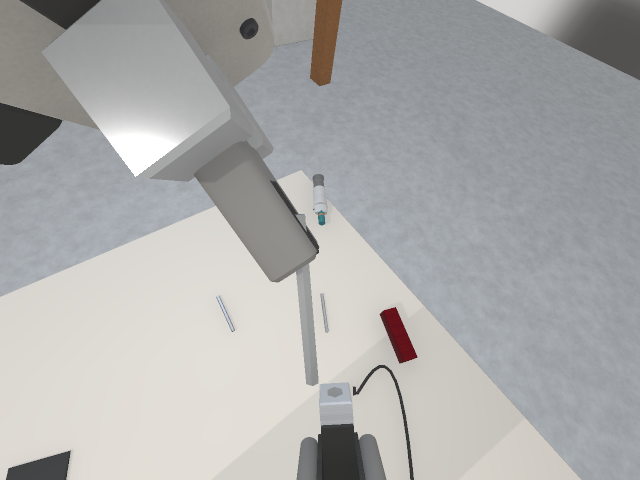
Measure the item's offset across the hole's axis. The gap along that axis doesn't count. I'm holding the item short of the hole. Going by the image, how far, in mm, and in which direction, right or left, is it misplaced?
5.4 mm, left
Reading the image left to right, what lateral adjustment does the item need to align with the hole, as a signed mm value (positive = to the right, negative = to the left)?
+5.4 mm
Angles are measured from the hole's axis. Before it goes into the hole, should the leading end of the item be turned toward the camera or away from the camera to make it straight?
toward
